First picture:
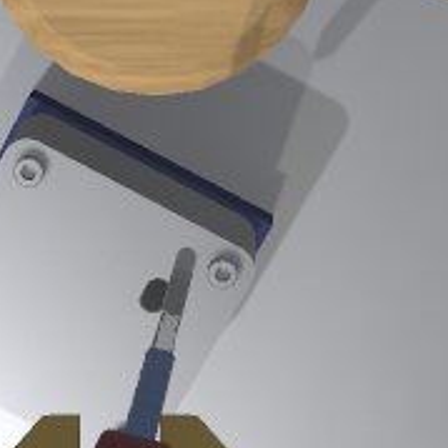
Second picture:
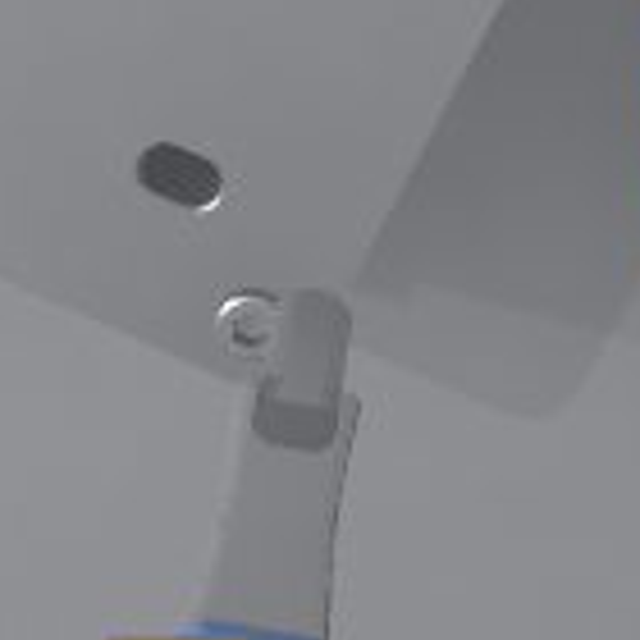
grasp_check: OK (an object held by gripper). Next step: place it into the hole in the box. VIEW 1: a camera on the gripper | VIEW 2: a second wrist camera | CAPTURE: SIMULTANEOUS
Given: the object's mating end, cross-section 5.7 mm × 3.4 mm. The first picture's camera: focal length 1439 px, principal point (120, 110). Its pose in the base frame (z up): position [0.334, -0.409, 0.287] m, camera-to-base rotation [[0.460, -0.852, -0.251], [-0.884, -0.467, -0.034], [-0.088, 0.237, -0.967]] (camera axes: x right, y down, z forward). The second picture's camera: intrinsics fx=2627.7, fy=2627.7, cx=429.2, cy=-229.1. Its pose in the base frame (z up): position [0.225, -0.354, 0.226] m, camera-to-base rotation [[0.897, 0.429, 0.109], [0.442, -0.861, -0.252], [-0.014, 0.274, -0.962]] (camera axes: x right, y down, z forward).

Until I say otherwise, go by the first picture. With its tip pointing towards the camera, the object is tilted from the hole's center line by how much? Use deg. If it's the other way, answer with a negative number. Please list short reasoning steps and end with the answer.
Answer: Tip at (186, 256)
50 mm back along its center line: (153, 381)
If it were straight, that would be at (171, 377)
The difference has a component of 7.4 px farther from the camera
At about 6.62 px/mm, that's 7.4 / 6.62 = 1.1 mm
Its rear end leans asin(1.1 / 50) = 1° that way, so its tip points closer to the camera
Answer: 1
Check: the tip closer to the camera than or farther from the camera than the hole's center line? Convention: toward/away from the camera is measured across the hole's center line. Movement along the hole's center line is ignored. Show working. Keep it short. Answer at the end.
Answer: The first picture: tip at (186, 256), hole at (155, 295)
The second picture: tip at (316, 300), hole at (179, 178)
Let g be the gap along the axis, d the offset away from the first picture's camera, and s the offset to the right in the first picture
s ≈ 4.4 mm
In the first picture it looks -7.5 mm out along the axis: 0.36 g + 0.93 d - 0.02 s = -7.5
In the second picture it looks 11.9 mm across the axis (right is positive): -0.99 d + 0.13 s = 11.9
Solving: g = 9.0 mm, d = -11.4 mm
Answer: Closer
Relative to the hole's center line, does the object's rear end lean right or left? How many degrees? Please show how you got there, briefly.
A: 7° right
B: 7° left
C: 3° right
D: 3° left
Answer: Tip at (186, 256)
50 mm back along its center line: (153, 381)
If it were straight, that would be at (171, 377)
The difference has a component of 16.4 px left
At about 7.17 px/mm, that's 16.4 / 7.17 = 2.3 mm
Its rear end leans asin(2.3 / 50) = 3° that way, so its tip points right
Answer: D
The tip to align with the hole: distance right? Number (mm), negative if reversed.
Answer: -4.4
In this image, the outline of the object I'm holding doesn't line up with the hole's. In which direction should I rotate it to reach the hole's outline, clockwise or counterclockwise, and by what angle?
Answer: Clockwise, 16°.
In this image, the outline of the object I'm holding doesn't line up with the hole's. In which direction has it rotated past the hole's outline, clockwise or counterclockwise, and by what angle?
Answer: Counterclockwise, 16°.
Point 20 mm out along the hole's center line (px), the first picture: (147, 338)
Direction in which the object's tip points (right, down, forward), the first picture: [0.14, -0.25, 0.96]
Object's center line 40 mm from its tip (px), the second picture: (266, 587)
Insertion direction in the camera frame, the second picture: [0.01, -0.27, 0.96]
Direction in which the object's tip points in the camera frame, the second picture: [0.03, -0.23, 0.97]
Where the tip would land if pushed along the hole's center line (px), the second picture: (322, 247)
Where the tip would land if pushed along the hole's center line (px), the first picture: (188, 240)
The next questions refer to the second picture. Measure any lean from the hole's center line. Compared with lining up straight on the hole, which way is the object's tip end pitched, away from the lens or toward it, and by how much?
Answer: Away from the lens, 3°
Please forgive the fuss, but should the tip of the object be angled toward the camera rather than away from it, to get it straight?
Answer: Yes
